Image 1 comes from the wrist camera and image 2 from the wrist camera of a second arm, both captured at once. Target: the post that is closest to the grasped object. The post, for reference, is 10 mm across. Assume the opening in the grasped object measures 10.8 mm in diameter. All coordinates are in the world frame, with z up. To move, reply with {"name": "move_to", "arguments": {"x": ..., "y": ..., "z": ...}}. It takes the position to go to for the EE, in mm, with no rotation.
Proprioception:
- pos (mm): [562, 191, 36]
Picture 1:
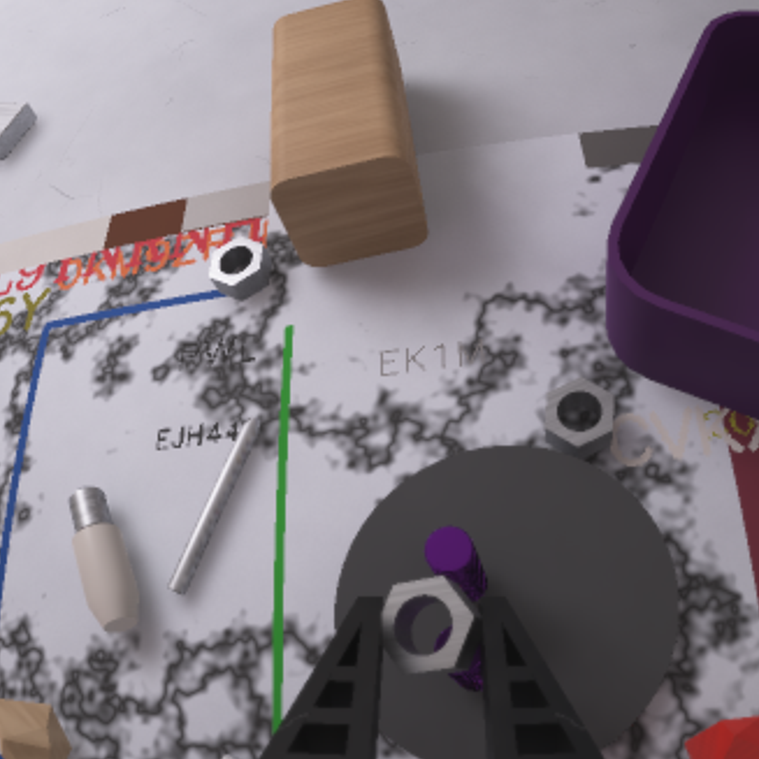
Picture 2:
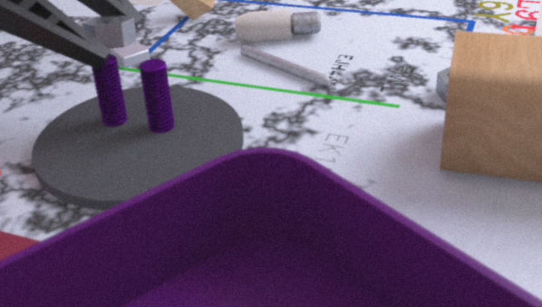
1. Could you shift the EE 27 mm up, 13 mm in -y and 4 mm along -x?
{"name": "move_to", "arguments": {"x": 558, "y": 178, "z": 63}}
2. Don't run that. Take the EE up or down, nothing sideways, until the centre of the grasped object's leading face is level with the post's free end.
{"name": "move_to", "arguments": {"x": 562, "y": 191, "z": 31}}
